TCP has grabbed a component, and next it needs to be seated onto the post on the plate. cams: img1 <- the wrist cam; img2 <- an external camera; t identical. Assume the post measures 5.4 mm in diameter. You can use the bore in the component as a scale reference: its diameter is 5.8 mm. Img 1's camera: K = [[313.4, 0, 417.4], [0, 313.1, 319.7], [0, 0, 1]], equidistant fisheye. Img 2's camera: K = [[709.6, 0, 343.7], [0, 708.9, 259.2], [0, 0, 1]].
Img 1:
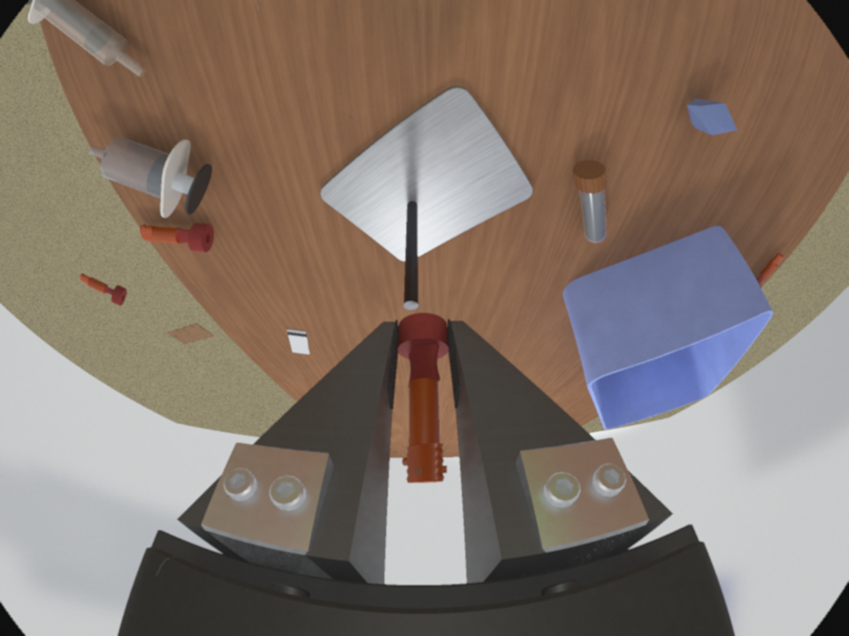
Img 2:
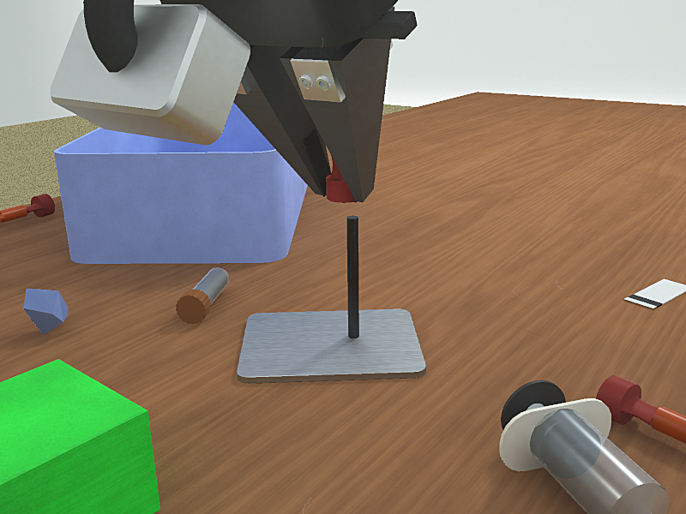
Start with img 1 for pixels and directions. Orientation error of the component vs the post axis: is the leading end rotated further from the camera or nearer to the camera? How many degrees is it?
0°
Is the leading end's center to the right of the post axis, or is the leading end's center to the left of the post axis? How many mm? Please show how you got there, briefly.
Leading end at (422, 325), post at (410, 305)
Gap along the axis ≈ 8.5 mm
Pushed straight on, it lands at (422, 305)
Its miss has a component of 11.6 px to the right
Scale that way ≈ 2.74 px/mm
Offset = 11.6 / 2.74 = 4.2 mm
Answer: 4.2 mm right
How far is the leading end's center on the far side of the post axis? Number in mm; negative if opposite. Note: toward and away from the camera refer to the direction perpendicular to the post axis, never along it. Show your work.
Img 1: leading end at (422, 325), post at (410, 305)
Img 2: leading end at (344, 198), post at (352, 217)
Let g be the gap along the axis, d the offset away from img 1's camera, and s the offset to the right in img 1
s ≈ 4.2 mm
In img 1 it looks 6.9 mm out along the axis: 0.82 g + 0.58 d - 0.01 s = 6.9
In img 2 it looks -3.4 mm across the axis (right is positive): 0.59 d - 0.81 s = -3.4
Solving: g = 8.5 mm, d = 0.0 mm
Answer: 0.0
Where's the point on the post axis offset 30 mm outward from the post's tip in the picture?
(410, 383)
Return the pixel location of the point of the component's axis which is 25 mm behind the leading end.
(423, 393)
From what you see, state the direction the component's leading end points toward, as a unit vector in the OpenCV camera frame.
[0.00, -0.84, 0.54]
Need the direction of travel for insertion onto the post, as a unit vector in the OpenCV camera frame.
[0.00, -0.84, 0.54]
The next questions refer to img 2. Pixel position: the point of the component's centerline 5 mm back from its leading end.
(344, 187)
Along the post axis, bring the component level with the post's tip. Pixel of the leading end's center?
(345, 215)
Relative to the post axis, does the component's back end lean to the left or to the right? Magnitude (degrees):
0°
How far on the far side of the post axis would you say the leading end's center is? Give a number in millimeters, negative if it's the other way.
2.5
